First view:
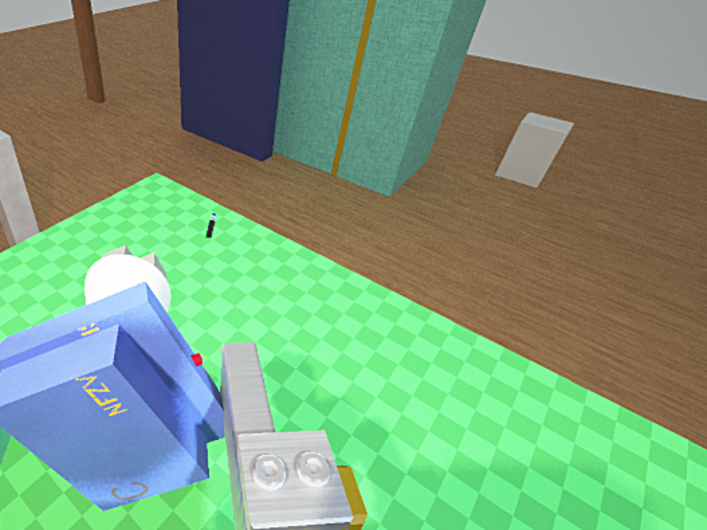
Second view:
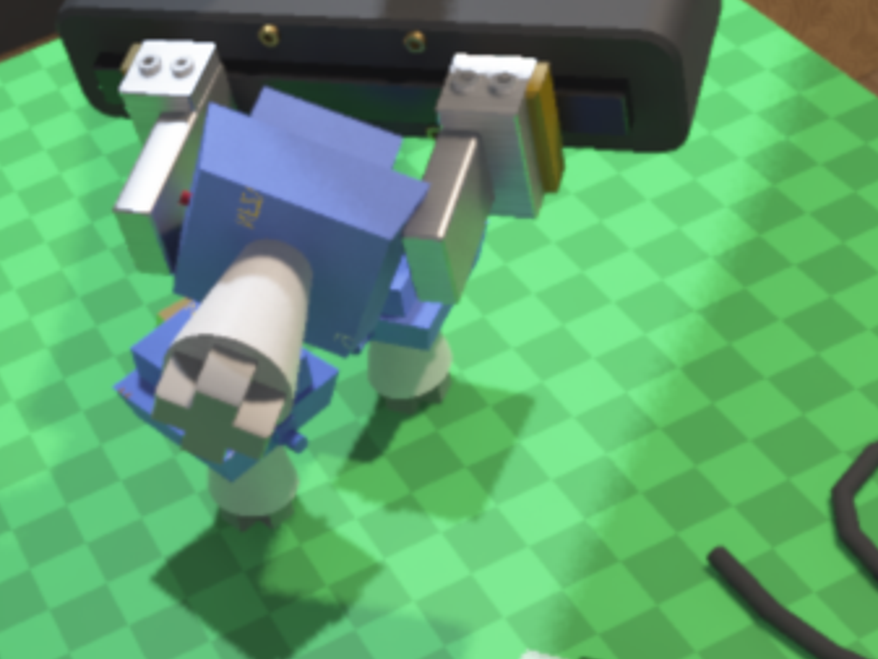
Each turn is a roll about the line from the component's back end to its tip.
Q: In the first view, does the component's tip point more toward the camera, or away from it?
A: Away
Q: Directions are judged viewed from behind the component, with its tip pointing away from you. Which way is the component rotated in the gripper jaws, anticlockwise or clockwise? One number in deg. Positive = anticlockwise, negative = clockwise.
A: 23.9
